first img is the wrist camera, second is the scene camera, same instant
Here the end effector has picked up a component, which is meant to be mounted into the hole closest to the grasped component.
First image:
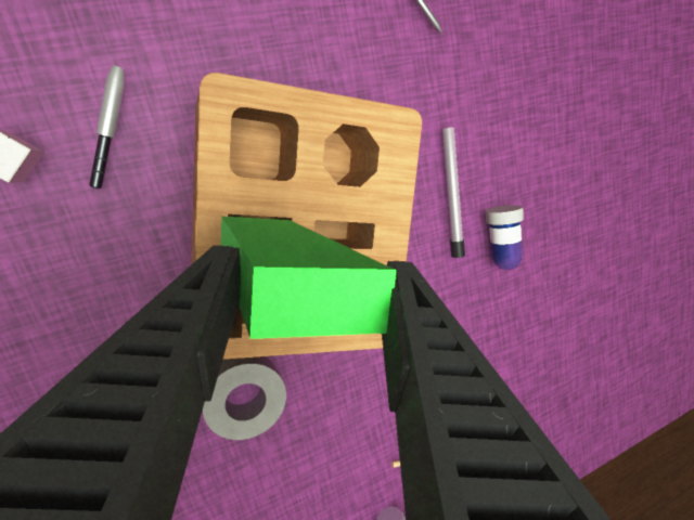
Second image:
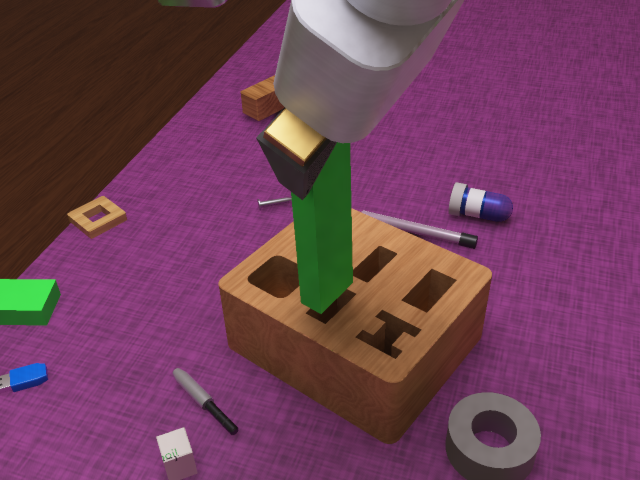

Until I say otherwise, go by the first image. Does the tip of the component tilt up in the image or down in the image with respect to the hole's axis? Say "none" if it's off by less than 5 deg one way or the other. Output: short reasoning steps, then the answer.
Tip at (256,234)
50 mm back along its center line: (273,251)
If it were straight, that would be at (277,251)
The difference has a component of 0.4 px up in the image
At about 2.55 px/mm, that's 0.4 / 2.55 = 0.2 mm
Its rear end leans asin(0.2 / 50) = 0° that way
Answer: none

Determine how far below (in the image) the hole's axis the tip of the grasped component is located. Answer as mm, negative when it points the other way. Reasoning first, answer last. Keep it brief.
Tip at (256,234), hole at (260,231)
Gap along the axis ≈ 12.8 mm
Pushed straight in, it lands at (252,231)
Its miss has a component of 0.6 px up in the image
Scale that way ≈ 1.88 px/mm
Offset = 0.6 / 1.88 = 0.3 mm
Answer: -0.3

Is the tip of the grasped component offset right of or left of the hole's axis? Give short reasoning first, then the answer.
Tip at (256,234), hole at (260,231)
Gap along the axis ≈ 12.8 mm
Pushed straight in, it lands at (252,231)
Its miss has a component of 7.9 px left
Scale that way ≈ 1.91 px/mm
Offset = 7.9 / 1.91 = 4.1 mm
Answer: Left

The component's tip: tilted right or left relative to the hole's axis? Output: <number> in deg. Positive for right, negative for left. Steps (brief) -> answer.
Tip at (256,234)
50 mm back along its center line: (273,251)
If it were straight, that would be at (277,251)
The difference has a component of 4.1 px left
At about 2.58 px/mm, that's 4.1 / 2.58 = 1.6 mm
Its rear end leans asin(1.6 / 50) = 2° that way, so its tip points right
Answer: 2

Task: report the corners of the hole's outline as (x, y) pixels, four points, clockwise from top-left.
(227,213), (292,217), (290,247), (226,245)

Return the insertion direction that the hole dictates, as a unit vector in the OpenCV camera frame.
[-0.37, -0.19, 0.91]

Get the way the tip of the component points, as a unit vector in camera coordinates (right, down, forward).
[-0.34, -0.19, 0.92]

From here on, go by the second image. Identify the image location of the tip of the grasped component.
(327,292)

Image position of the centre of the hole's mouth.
(331,303)

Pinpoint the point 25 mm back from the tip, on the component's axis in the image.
(325,263)

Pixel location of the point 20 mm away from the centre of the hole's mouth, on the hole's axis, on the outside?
(330,280)

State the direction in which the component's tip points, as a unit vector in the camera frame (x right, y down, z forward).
[0.05, 0.75, 0.66]

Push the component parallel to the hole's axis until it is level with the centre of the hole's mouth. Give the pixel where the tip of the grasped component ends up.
(327,307)

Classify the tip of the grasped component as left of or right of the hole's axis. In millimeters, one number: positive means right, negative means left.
-2.5

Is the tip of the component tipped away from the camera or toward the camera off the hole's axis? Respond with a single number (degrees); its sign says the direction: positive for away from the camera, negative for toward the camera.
1
